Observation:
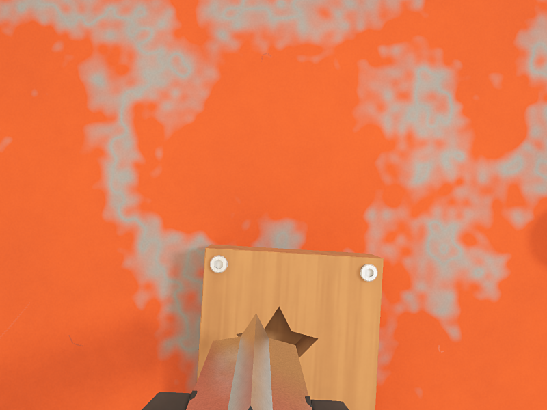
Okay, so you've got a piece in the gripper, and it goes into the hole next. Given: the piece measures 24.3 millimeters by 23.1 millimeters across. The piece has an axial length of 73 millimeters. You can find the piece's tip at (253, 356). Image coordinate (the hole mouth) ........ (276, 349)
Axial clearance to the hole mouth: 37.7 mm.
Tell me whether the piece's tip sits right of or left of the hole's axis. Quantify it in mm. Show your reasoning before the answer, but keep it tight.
Tip at (253, 356), hole at (276, 349)
Gap along the axis ≈ 37.7 mm
Pushed straight in, it lands at (255, 328)
Its miss has a component of 21.3 px left
Scale that way ≈ 2.71 px/mm
Offset = 21.3 / 2.71 = 7.9 mm
Answer: 7.9 mm left
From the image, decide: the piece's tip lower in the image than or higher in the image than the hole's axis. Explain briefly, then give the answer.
Tip at (253, 356), hole at (276, 349)
Gap along the axis ≈ 37.7 mm
Pushed straight in, it lands at (255, 328)
Its miss has a component of 21.8 px up in the image
Scale that way ≈ 2.73 px/mm
Offset = 21.8 / 2.73 = 8.0 mm
Answer: higher
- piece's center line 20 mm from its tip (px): (252, 378)
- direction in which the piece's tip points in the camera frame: [-0.02, 0.02, 1.00]
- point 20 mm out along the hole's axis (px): (278, 365)
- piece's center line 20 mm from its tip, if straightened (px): (252, 378)
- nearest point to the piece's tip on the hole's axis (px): (280, 383)
